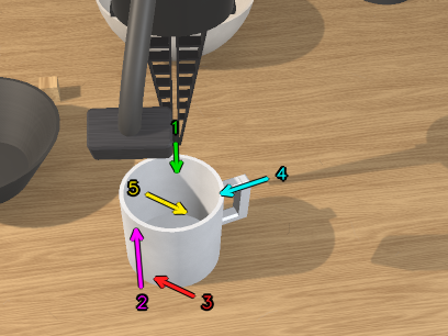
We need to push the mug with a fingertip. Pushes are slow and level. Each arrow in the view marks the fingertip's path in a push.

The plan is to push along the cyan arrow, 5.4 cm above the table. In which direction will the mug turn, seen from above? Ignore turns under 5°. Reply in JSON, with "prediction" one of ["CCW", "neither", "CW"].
{"prediction": "neither"}
